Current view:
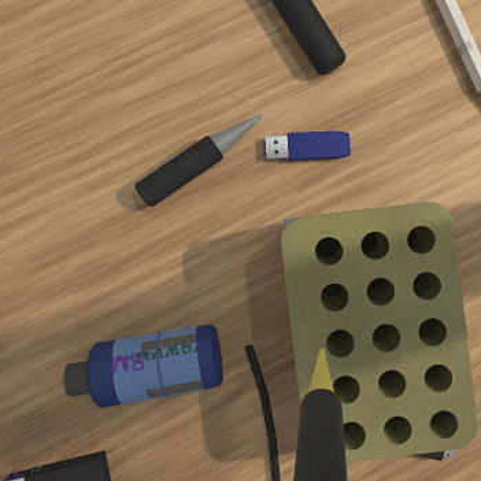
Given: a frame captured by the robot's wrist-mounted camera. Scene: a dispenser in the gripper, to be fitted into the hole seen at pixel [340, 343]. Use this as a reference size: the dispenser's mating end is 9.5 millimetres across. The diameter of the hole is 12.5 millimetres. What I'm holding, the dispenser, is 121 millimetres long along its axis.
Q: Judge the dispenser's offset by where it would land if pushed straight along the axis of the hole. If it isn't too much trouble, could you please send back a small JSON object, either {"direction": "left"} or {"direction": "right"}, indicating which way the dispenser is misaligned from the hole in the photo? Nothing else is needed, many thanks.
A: {"direction": "left"}
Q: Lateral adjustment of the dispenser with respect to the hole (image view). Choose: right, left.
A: Right
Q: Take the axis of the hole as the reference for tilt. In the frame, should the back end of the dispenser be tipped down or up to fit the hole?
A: up
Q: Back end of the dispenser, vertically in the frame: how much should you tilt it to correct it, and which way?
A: 6°, up
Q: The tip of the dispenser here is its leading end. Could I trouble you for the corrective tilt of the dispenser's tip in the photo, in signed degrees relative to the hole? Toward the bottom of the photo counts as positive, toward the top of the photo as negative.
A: +6°
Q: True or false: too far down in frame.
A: False
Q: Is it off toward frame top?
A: Yes
